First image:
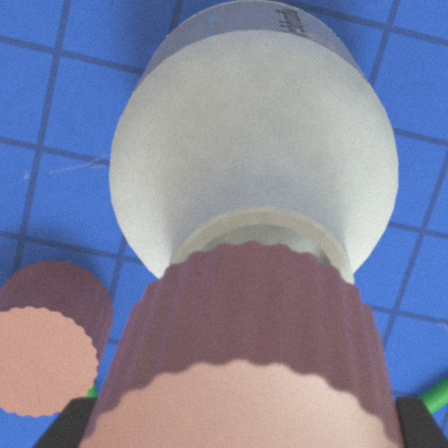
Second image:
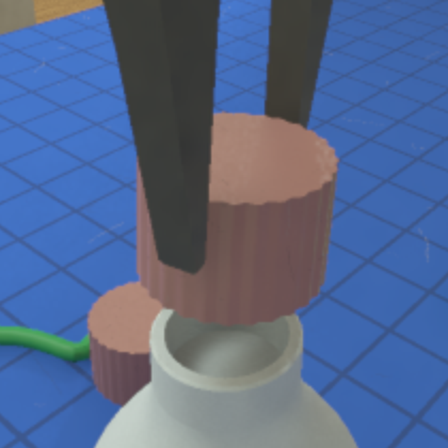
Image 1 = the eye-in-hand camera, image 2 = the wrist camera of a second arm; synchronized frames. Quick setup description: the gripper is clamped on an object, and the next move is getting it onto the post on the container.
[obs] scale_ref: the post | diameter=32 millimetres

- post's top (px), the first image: (260, 294)
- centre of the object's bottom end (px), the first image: (252, 358)
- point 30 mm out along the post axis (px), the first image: (266, 431)
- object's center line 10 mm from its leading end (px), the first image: (248, 408)
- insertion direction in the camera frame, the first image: [-0.06, -0.26, 0.96]
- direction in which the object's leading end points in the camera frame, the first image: [0.00, -0.25, 0.97]
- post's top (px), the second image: (227, 331)
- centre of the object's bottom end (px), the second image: (232, 265)
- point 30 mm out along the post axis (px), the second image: (227, 211)
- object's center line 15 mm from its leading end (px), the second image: (235, 200)
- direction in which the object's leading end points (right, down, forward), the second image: [-0.07, 0.91, 0.42]
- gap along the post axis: 16.2 mm
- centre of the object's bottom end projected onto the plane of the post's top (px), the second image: (231, 327)
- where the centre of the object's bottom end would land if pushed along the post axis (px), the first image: (251, 294)
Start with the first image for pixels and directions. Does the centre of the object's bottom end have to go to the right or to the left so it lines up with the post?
right
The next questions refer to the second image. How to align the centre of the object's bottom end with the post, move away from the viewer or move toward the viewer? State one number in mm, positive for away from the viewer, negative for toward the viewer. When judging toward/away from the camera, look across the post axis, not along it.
-1.3
